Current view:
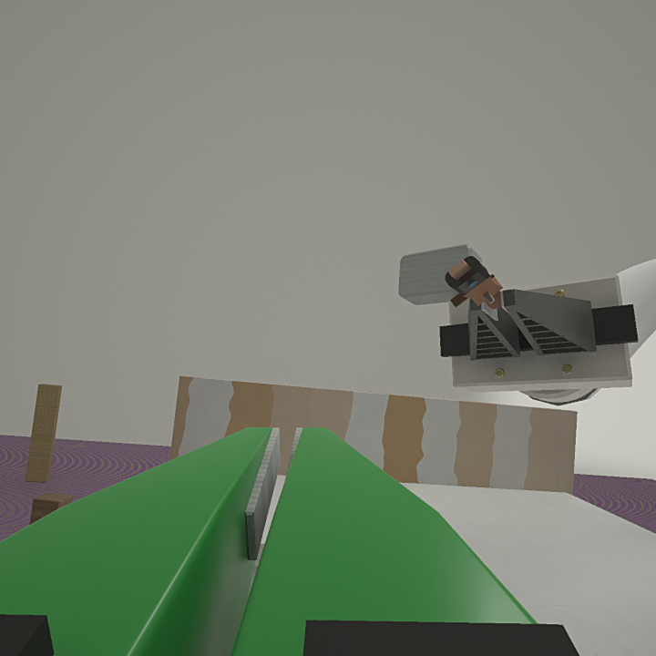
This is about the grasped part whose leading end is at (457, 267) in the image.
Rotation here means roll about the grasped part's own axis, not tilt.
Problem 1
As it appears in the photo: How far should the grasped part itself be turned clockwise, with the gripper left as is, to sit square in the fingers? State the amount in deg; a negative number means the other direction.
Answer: 30.3

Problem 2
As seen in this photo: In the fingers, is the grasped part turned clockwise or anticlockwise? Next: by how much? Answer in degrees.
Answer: 30.3° anticlockwise

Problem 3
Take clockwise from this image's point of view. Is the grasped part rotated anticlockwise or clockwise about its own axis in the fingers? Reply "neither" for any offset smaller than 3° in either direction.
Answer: Anticlockwise

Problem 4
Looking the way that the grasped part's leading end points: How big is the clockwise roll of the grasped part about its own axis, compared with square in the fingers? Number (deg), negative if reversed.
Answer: 30.3
